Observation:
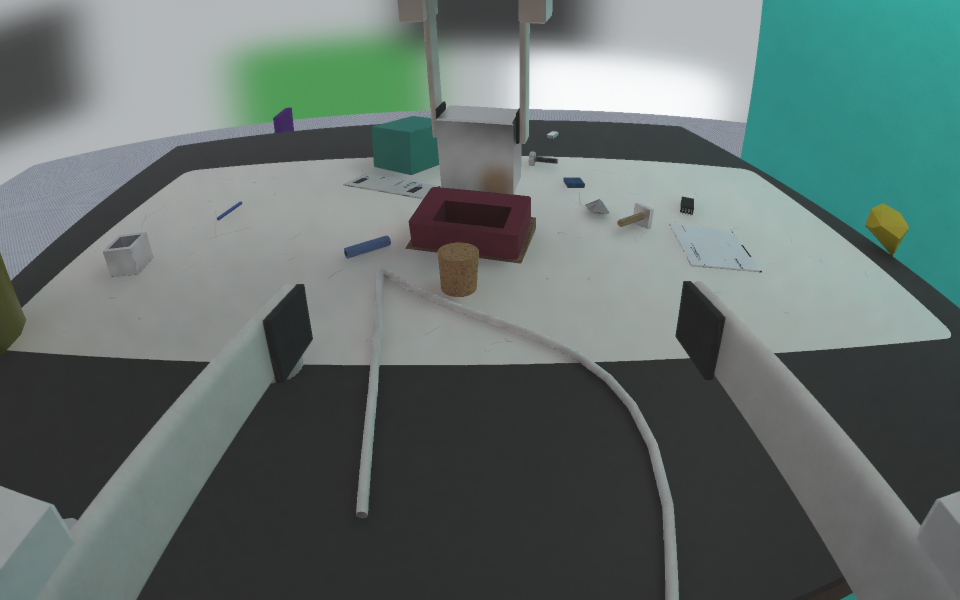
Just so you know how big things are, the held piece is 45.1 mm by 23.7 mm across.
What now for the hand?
Shift the held piece 0.0068 m to the left and 0.0016 m further from the camera. Then guide it straight in.
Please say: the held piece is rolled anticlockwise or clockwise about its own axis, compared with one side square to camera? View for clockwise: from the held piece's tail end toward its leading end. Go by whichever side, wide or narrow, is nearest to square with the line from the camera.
clockwise
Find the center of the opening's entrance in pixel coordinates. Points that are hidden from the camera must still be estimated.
(472, 213)
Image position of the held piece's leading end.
(481, 182)
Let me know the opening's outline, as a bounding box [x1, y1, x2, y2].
[432, 200, 512, 228]
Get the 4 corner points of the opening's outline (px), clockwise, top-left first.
(444, 200), (512, 207), (503, 228), (432, 220)
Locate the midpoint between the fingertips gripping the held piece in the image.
(480, 136)
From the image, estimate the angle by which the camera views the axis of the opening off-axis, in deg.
58°
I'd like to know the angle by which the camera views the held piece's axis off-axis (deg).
61°
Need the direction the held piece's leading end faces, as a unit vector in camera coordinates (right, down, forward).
[0.03, 0.74, 0.67]
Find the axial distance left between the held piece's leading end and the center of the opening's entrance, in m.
0.0235 m
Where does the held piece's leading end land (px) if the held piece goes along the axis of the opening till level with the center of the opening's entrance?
(483, 214)
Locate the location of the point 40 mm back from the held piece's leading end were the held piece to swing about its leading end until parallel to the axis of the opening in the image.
(479, 123)
